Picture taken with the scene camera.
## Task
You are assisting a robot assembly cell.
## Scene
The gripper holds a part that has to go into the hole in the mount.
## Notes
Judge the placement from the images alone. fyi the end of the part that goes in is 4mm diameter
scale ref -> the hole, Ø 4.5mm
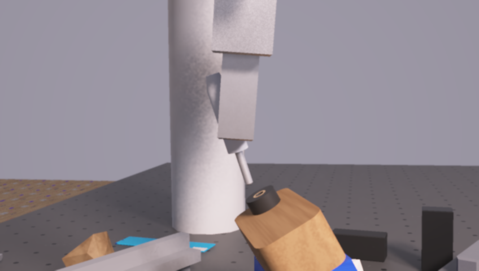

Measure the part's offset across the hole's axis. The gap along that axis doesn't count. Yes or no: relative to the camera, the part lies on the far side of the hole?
Yes
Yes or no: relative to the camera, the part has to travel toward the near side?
Yes
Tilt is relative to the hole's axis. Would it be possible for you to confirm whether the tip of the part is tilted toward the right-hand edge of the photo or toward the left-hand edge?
It is tilted toward the left-hand edge.
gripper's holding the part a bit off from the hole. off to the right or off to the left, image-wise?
to the left
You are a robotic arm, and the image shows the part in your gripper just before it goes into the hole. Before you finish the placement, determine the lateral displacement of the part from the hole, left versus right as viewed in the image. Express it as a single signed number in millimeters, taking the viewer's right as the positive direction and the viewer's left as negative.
-1.9 mm
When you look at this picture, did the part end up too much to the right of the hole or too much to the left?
left
